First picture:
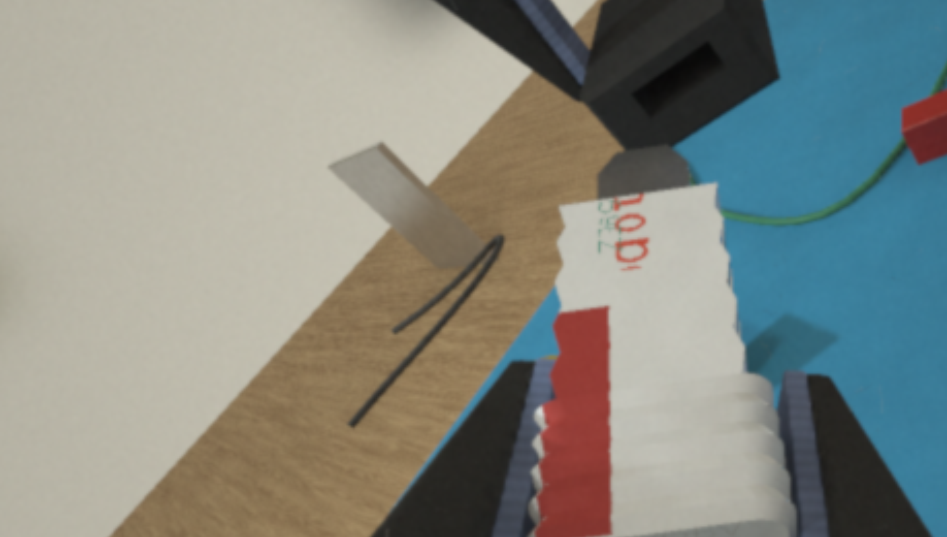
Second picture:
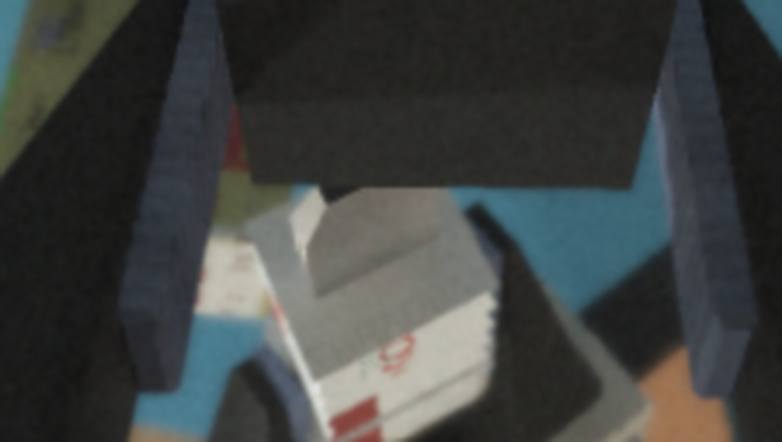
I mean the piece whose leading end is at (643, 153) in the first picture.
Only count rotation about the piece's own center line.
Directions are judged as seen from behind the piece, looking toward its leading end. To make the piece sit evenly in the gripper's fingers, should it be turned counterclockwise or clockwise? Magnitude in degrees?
10° clockwise

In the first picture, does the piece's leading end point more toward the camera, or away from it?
away

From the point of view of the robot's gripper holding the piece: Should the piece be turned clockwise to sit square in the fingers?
yes
